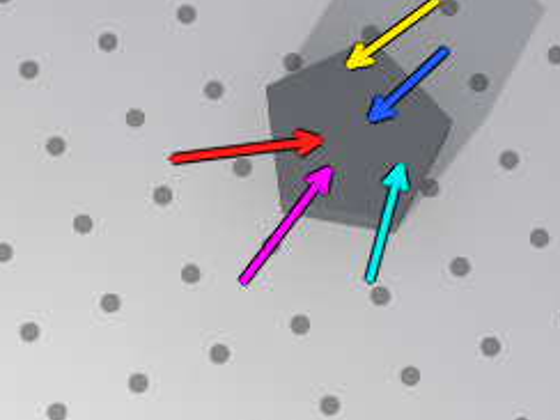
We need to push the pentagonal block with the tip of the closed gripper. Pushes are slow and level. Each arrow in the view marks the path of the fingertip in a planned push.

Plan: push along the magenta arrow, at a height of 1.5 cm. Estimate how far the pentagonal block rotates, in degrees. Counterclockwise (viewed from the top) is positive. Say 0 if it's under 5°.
0

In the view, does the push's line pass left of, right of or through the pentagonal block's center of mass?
Through it

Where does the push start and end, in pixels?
From (243, 280) to (327, 170)
